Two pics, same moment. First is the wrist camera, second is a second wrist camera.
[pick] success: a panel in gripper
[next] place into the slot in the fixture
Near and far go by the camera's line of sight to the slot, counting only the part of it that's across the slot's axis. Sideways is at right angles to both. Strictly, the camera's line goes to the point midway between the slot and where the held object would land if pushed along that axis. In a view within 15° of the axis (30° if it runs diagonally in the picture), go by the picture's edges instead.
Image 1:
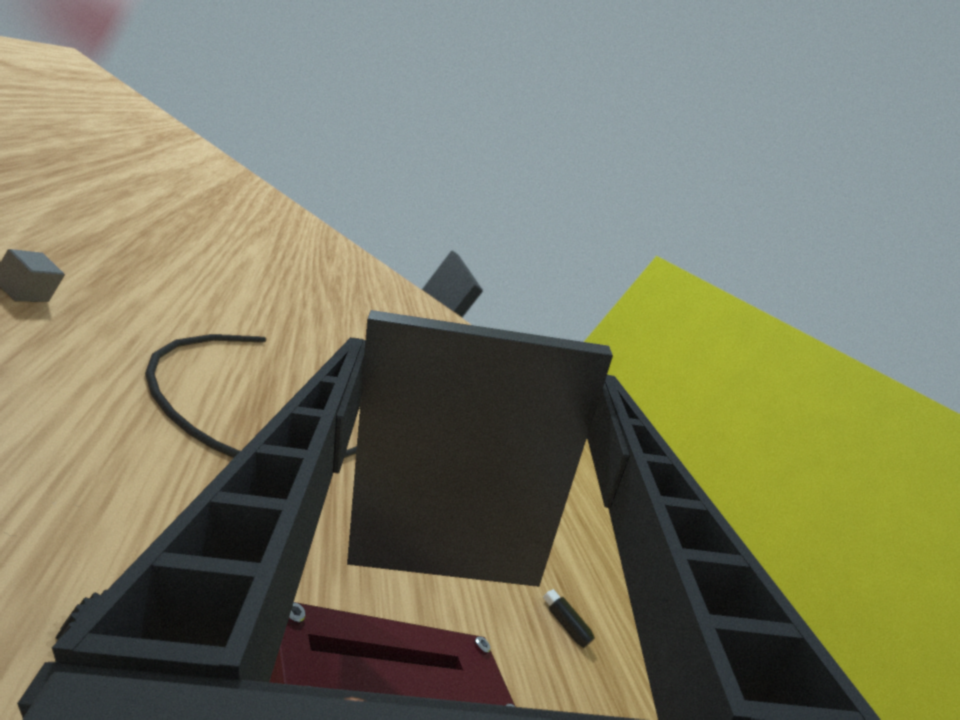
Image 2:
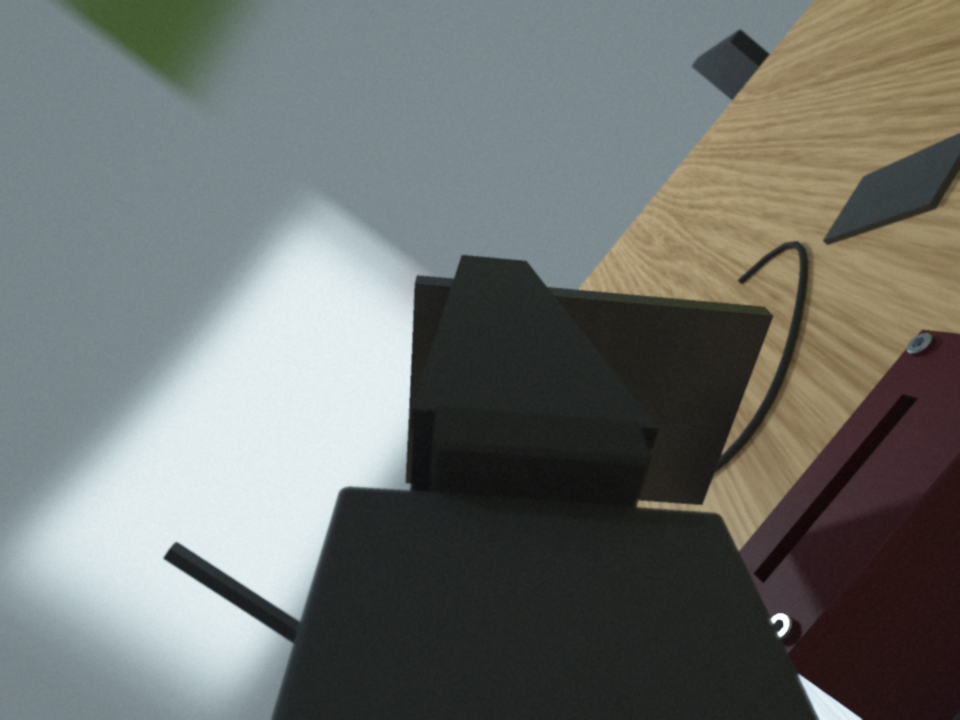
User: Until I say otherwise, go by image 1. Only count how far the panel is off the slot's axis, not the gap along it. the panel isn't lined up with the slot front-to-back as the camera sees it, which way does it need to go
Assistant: forward, toward the camera

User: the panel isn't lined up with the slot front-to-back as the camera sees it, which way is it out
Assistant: back, away from the camera

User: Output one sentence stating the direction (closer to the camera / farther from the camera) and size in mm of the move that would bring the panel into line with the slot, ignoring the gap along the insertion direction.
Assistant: Move it 4 mm closer to the camera.

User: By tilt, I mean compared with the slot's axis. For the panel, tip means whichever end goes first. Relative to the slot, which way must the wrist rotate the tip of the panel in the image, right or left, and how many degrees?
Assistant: Left, 20 degrees

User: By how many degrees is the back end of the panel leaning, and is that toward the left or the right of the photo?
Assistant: 20°, toward the left.

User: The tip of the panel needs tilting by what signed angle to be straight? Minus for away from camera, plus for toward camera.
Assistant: +25°

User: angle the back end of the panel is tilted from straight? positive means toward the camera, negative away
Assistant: +25°

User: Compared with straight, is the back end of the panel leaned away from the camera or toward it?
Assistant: Toward the camera

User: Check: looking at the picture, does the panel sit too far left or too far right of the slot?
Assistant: Too far left

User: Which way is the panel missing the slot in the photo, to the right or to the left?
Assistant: It's missing it to the left.

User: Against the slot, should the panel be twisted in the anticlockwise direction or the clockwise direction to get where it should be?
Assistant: anticlockwise

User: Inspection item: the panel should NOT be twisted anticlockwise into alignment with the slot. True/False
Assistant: False
